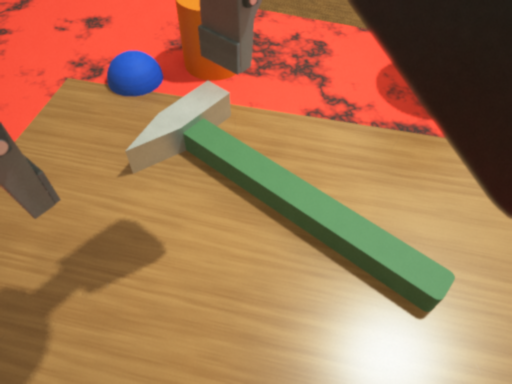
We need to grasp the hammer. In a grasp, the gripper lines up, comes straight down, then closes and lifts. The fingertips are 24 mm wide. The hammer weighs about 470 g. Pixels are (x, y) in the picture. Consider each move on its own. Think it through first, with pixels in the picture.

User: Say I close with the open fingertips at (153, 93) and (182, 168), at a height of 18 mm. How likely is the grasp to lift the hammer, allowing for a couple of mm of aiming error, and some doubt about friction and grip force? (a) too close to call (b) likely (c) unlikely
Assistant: Way in: clear.
The fingers overlap it by 8 mm from their tips.
Width at the pads: 34 mm
Once gripped, the pads press on it about 10° from head-on.
Weight: about 470 g
Center of mass: (199, 130), 25 mm horizontally from the middle of where it's gripped
The pads can hold that.
Answer: b

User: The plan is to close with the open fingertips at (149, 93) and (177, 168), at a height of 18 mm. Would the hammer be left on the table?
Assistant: Way in: clear.
The fingers overlap it by 8 mm from their tips.
Width at the pads: 31 mm
Once gripped, the pads press on it about 10° from head-on.
Weight: about 470 g
Center of mass: (199, 130), 27 mm horizontally from the middle of where it's gripped
The pads can hold that.
Answer: No
